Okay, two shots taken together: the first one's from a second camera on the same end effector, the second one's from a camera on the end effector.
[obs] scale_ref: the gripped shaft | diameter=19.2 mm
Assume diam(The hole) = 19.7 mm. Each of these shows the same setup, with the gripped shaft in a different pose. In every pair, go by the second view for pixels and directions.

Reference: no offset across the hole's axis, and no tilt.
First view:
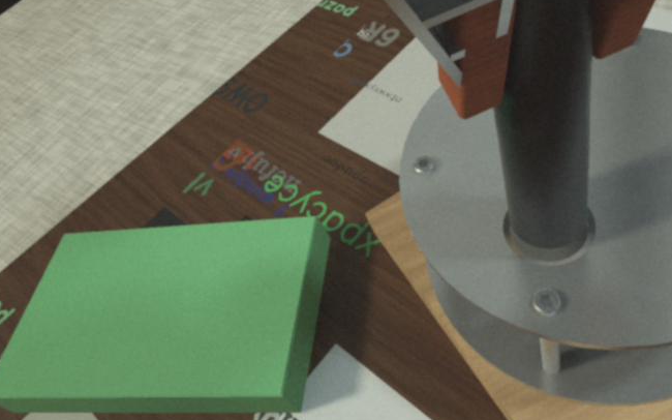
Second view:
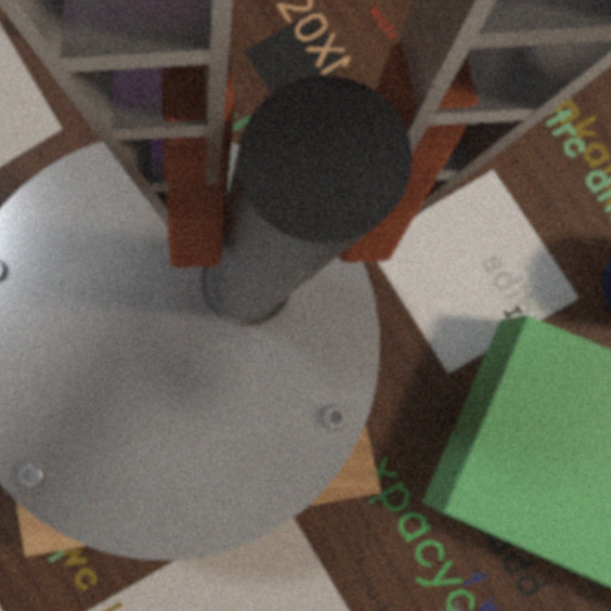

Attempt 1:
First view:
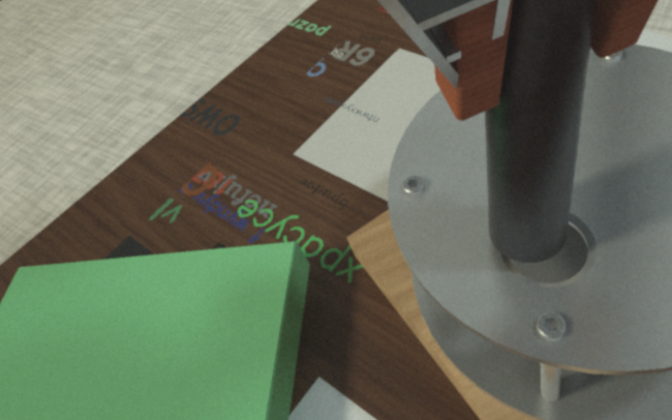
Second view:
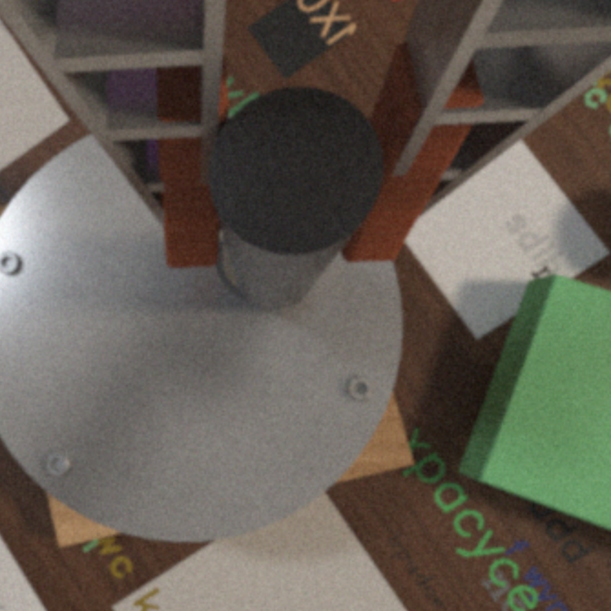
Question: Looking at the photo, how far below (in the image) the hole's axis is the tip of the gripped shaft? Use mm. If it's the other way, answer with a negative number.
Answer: 4.3
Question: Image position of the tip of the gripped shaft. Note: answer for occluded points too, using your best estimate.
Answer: (274,271)
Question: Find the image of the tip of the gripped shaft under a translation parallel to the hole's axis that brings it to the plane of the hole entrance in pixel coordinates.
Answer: (273,273)

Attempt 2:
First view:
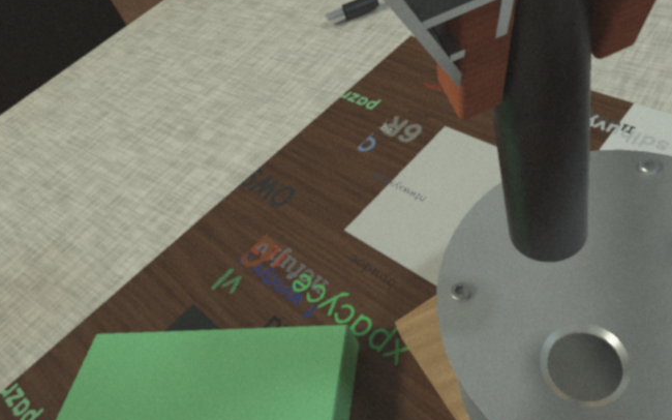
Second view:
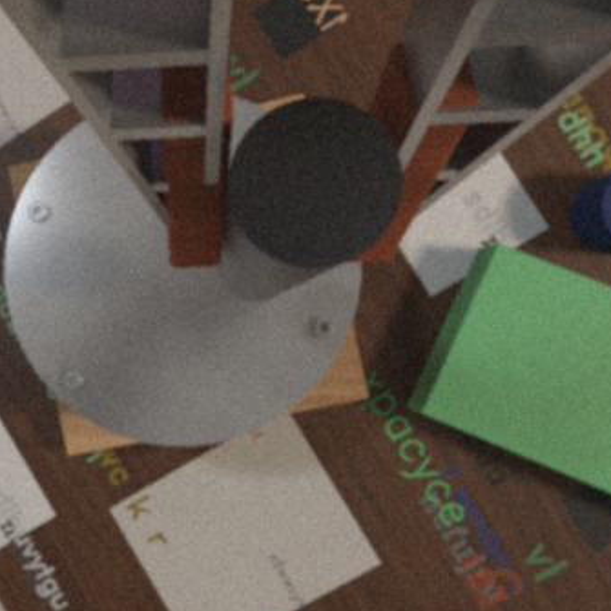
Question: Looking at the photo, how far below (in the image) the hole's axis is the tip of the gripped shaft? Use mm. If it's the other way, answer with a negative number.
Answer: 18.2
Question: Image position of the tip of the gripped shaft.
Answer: (256,263)
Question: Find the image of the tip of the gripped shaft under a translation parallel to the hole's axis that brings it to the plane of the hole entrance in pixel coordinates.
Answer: (247,275)

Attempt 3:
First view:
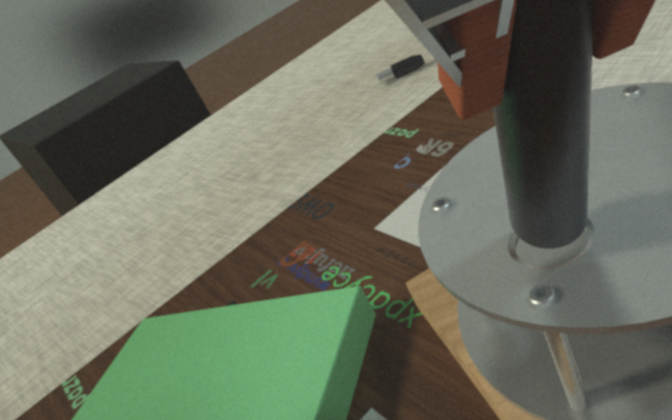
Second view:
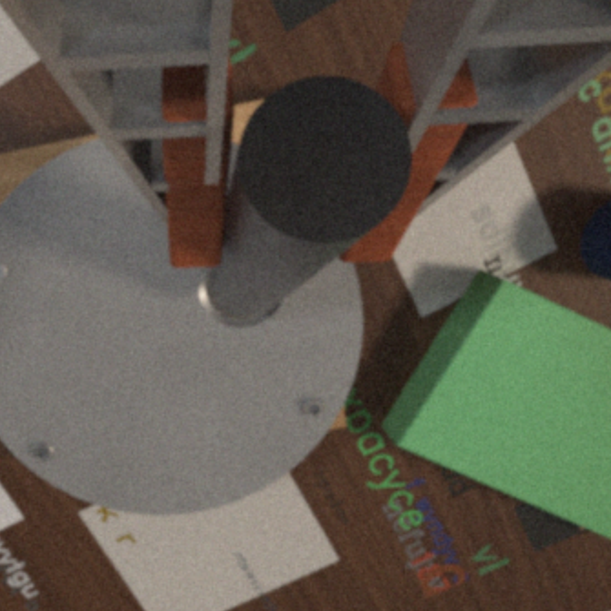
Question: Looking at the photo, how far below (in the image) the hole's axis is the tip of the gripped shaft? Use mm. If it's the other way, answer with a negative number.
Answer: -4.3
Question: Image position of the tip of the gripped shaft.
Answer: (247,278)
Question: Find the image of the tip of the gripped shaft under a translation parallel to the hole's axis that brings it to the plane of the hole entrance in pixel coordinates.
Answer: (242,270)

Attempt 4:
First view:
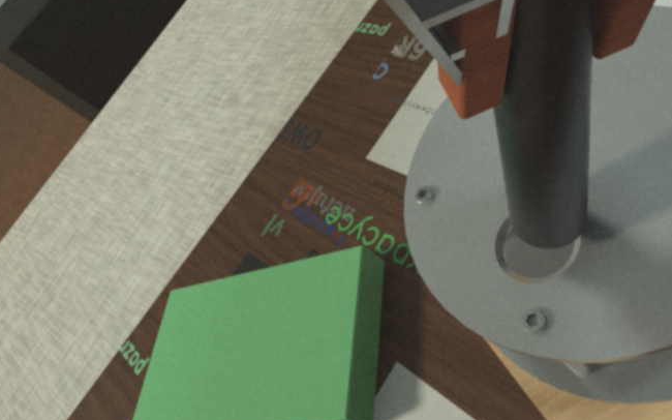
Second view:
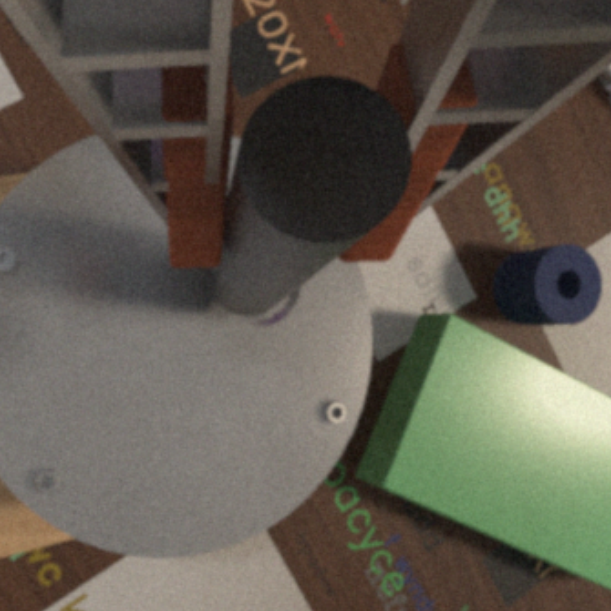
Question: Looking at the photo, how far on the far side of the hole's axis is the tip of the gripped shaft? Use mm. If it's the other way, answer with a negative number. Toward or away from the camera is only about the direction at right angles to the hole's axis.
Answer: -6.1
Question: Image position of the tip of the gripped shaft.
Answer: (247,278)
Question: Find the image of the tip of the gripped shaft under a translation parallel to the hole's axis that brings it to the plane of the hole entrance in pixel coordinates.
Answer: (237,280)
